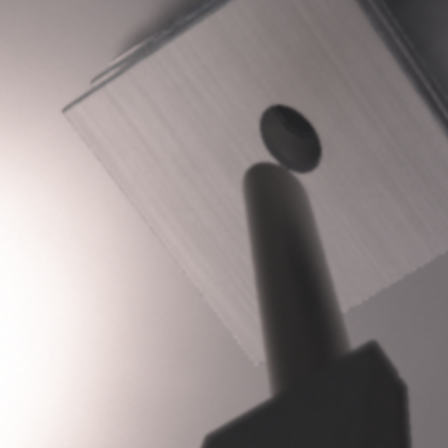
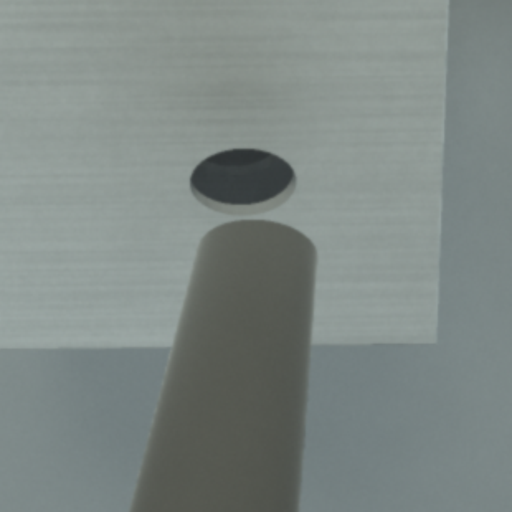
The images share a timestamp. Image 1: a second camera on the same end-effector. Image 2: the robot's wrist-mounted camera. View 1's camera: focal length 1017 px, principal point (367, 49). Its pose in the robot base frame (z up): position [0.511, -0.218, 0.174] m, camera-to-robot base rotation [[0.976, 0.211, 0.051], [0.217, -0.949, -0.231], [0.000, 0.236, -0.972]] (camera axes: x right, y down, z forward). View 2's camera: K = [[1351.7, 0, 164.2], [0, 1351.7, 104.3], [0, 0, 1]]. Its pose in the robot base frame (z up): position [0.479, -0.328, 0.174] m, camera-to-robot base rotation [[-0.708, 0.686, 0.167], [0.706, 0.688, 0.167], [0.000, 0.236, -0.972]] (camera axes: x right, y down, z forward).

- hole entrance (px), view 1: (290, 139)
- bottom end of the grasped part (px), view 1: (277, 198)
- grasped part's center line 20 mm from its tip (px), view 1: (290, 259)
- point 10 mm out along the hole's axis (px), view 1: (286, 157)
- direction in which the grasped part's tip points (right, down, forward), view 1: [-0.17, -0.28, 0.94]
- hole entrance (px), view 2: (243, 182)
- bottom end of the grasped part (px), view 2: (257, 254)
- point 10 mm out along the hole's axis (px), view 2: (247, 204)
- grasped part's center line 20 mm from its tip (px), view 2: (242, 340)
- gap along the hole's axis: 29.4 mm
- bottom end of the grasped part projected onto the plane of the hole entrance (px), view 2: (243, 182)
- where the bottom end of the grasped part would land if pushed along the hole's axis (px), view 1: (290, 139)
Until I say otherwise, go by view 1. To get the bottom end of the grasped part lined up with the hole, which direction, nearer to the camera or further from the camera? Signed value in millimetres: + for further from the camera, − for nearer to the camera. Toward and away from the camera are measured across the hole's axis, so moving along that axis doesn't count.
0.0
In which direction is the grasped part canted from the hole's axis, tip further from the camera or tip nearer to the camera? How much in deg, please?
1° nearer
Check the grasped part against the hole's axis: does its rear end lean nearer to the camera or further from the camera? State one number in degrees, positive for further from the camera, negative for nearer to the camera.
1
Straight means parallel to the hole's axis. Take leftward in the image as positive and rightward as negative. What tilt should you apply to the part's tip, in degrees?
-10°
